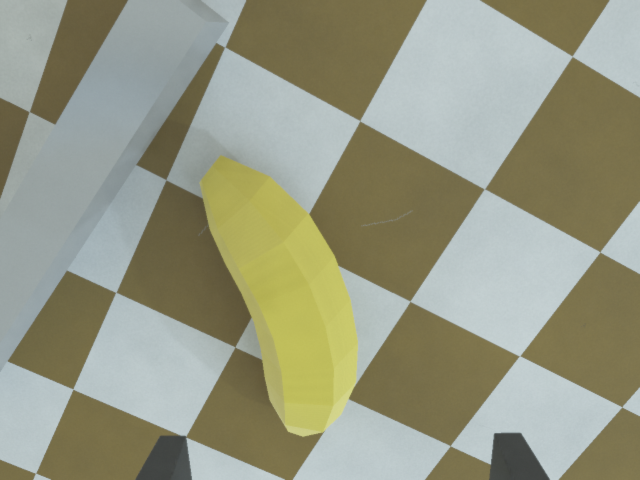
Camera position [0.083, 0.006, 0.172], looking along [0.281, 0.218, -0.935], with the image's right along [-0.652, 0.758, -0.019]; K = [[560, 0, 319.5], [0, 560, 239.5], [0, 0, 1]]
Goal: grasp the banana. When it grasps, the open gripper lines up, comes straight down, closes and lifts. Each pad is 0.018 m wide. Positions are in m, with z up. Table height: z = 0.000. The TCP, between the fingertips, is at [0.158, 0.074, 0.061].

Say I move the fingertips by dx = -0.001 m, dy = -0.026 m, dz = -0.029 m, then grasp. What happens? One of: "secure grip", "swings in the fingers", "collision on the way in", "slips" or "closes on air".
closes on air

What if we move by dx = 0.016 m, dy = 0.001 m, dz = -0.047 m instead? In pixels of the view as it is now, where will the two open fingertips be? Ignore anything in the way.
[198, 392] and [420, 390]

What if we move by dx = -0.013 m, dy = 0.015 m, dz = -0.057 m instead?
[285, 346] and [504, 343]
